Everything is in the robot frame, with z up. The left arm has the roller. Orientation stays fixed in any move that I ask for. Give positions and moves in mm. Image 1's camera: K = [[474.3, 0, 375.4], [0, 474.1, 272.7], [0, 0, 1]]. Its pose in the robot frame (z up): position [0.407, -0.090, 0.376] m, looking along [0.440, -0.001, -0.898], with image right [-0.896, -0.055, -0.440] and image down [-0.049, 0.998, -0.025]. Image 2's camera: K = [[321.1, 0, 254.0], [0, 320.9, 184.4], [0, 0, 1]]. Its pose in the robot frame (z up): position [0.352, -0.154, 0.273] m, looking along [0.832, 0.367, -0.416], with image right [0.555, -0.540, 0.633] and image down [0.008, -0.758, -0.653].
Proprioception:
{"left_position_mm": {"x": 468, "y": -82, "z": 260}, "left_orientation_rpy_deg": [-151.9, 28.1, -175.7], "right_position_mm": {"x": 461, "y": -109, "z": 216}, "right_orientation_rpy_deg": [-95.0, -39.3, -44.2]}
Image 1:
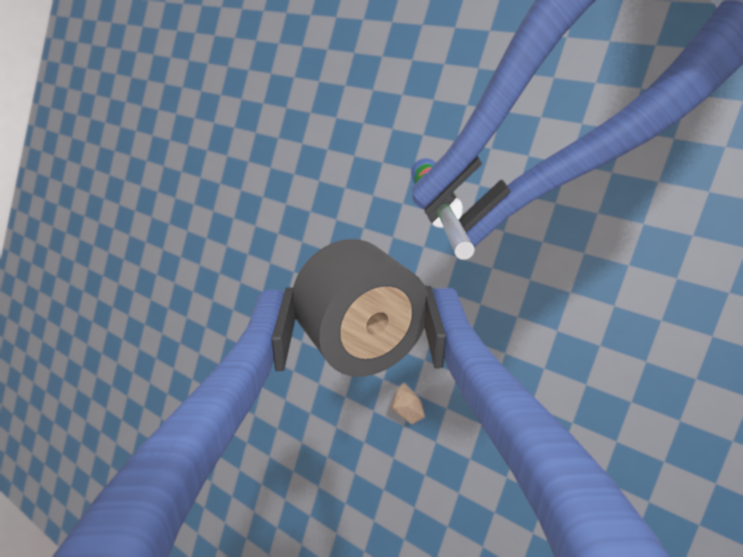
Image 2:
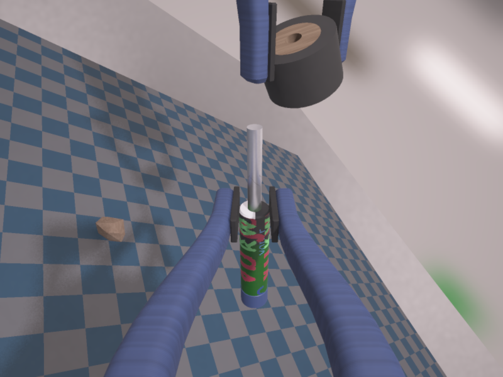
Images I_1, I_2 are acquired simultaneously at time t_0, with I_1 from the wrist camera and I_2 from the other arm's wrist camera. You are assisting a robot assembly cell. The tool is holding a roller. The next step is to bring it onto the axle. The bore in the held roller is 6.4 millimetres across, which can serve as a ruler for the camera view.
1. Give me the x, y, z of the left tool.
{"x": 468, "y": -82, "z": 260}
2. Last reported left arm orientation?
[-151.9, 28.1, -175.7]
